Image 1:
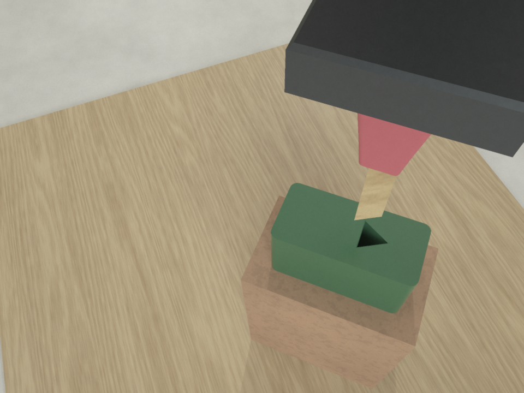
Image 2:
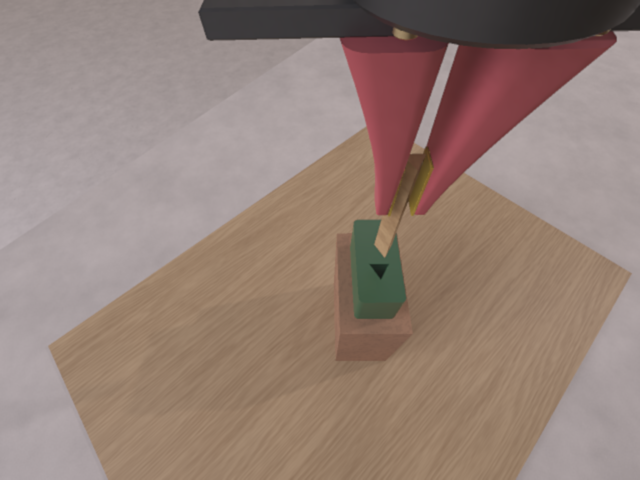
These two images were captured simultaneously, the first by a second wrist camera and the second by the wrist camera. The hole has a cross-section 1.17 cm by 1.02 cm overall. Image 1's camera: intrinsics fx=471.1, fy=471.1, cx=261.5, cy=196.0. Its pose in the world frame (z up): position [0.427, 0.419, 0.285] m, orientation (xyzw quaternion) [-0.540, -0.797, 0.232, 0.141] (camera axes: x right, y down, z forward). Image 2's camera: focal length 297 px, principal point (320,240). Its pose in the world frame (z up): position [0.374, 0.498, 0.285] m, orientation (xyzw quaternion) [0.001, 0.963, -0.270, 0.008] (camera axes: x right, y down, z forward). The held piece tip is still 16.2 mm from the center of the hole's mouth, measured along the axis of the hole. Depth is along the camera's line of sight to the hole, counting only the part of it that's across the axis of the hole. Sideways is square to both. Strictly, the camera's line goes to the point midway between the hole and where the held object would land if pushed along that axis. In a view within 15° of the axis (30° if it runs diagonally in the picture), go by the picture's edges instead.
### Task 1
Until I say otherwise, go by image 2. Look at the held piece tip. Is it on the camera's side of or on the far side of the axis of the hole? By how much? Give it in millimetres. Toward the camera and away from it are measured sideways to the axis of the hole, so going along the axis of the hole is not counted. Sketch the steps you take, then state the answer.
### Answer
Image 2: tip at (383,248), hole at (379,268)
Image 1: tip at (365,211), hole at (370,236)
Let g be the gap along the axis, d the offset away from image 2's camera, and s the offset to the right in image 2
s ≈ -1.6 mm
In image 2 it looks 11.0 mm out along the axis: 0.46 g + 0.89 d + 0.01 s = 11.0
In image 1 it looks -4.3 mm across the axis (right is positive): -0.94 d + 0.34 s = -4.3
Solving: g = 16.2 mm, d = 4.0 mm
=> 4.0 mm to the far side

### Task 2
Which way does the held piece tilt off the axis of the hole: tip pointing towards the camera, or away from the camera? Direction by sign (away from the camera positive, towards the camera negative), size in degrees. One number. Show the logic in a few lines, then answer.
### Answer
If it were straight, the held piece would be seen about 31° from end-on
It's seen about 32° from end-on
Its tail end leans 32 - 31 = 1° away from the camera, so its tip points towards the camera
=> -1

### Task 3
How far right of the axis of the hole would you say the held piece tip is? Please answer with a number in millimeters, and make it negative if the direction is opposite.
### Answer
-1.6

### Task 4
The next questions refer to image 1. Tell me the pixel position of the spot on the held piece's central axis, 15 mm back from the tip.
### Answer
(373,187)

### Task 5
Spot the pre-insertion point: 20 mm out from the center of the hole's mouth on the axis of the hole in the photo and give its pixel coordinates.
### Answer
(380,209)

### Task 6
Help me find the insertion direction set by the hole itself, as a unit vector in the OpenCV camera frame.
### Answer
[0.03, 0.52, 0.85]

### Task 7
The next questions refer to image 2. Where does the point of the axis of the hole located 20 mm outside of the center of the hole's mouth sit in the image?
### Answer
(385,252)

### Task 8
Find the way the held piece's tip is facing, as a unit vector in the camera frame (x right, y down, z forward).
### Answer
[0.01, 0.53, 0.85]

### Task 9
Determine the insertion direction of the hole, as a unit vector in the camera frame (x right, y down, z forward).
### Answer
[0.02, 0.52, 0.85]

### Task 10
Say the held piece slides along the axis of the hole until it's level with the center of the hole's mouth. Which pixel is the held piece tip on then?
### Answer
(379,262)

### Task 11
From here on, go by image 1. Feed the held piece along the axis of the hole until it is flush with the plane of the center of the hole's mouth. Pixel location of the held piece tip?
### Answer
(358,232)

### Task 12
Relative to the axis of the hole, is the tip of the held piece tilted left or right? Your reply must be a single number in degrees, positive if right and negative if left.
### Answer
1
